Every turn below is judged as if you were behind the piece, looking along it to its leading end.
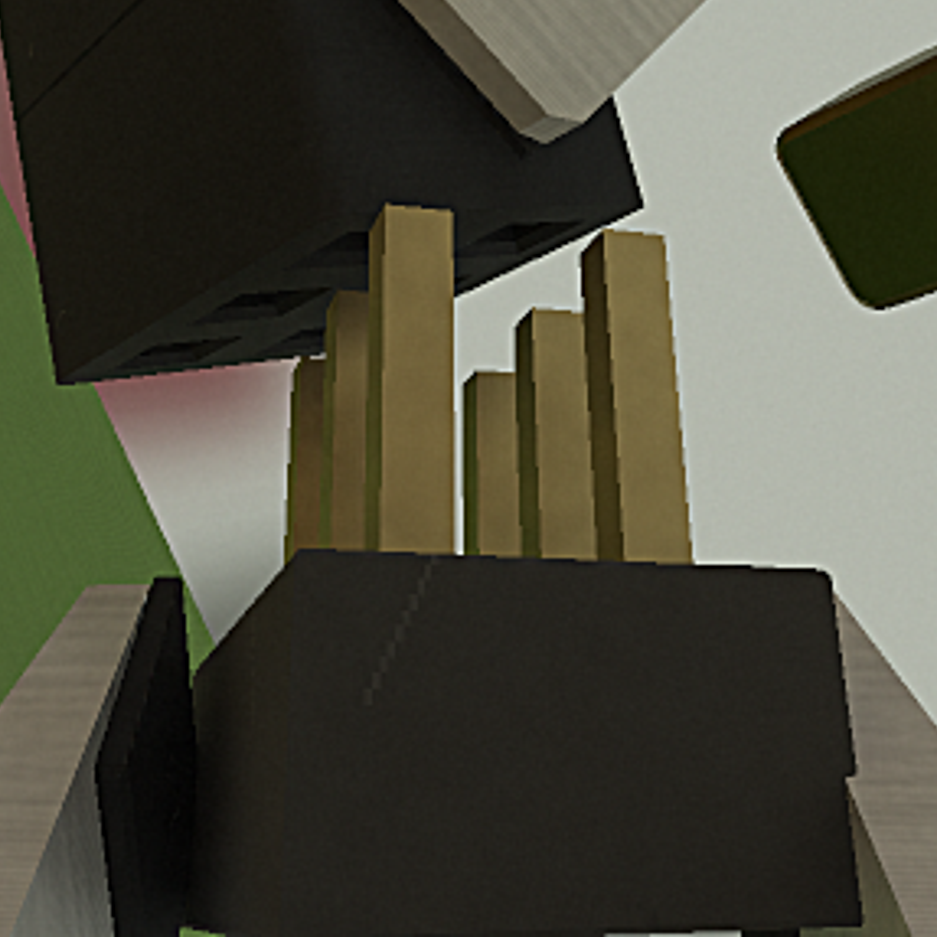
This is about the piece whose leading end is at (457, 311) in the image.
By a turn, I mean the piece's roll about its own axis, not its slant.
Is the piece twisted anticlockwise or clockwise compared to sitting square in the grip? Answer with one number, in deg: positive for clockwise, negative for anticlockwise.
16
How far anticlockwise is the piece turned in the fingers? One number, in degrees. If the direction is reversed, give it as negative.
-16
